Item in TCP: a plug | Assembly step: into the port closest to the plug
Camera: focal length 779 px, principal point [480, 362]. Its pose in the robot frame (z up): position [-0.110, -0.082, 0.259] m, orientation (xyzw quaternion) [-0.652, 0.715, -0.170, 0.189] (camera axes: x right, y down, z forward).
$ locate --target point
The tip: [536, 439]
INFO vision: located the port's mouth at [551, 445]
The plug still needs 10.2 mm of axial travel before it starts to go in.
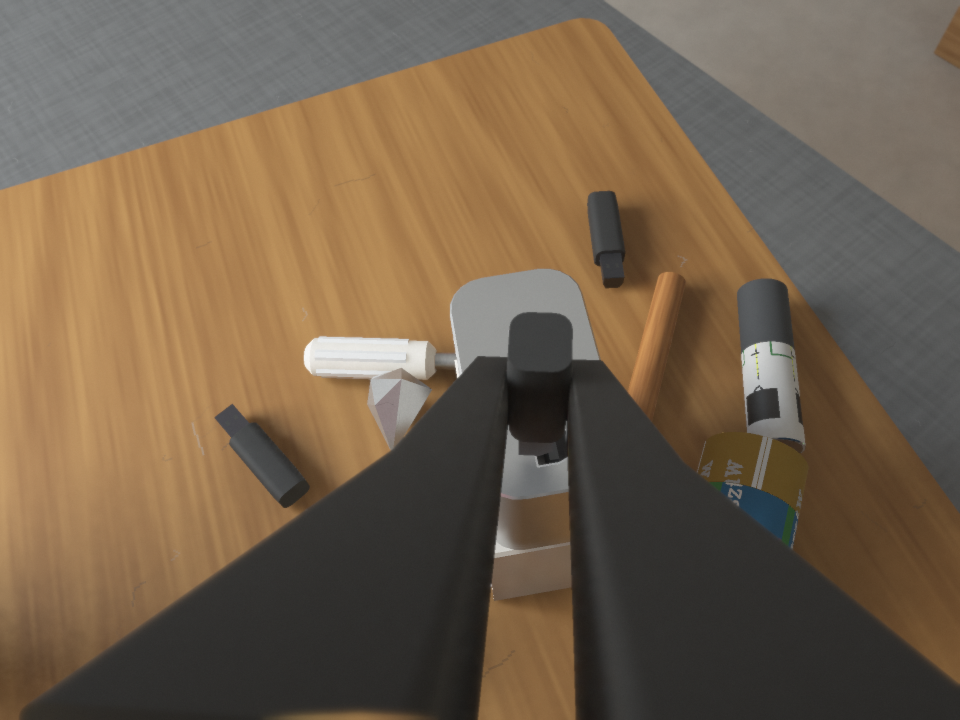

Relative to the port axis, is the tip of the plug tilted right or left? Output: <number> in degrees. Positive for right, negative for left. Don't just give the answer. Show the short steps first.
Tip at [536, 439]
30 mm back along its center line: [539, 375]
If it were straight, that would be at [538, 372]
The difference has a component of 0.7 px right
At about 5.46 px/mm, that's 0.7 / 5.46 = 0.1 mm
Its rear end leans asin(0.1 / 30) = 0° that way
Answer: 0

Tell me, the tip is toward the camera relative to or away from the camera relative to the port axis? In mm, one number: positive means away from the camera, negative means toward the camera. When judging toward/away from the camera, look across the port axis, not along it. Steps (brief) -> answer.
Tip at [536, 439], port at [551, 445]
Gap along the axis ≈ 10.2 mm
Pushed straight in, it lands at [535, 457]
Its miss has a component of 12.9 px toward the camera
Scale that way ≈ 4.03 px/mm
Offset = 12.9 / 4.03 = 3.2 mm
Answer: -3.2

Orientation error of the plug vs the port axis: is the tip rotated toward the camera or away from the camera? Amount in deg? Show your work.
If it were straight, the plug would be seen about 24° from end-on
It's seen about 23° from end-on
Its rear end leans 24 - 23 = 1° toward the camera, so its tip points away from the camera
Answer: Away, 1°

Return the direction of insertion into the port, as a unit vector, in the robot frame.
[0.00, 0.00, -1.00]

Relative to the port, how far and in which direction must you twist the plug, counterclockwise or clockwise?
Twist it 13° counterclockwise.

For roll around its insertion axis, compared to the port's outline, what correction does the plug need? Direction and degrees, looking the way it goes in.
Counterclockwise 13°

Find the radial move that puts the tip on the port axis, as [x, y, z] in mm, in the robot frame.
[2.5, -4.0, 0.0]

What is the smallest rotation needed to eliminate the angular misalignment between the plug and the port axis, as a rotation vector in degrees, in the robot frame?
[0, 1, 0]

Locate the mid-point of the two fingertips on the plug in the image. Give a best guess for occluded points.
[538, 391]

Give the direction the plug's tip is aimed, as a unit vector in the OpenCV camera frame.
[0.05, 0.47, 0.88]

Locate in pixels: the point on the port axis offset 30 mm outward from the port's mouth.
[556, 384]

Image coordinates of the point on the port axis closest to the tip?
[553, 426]
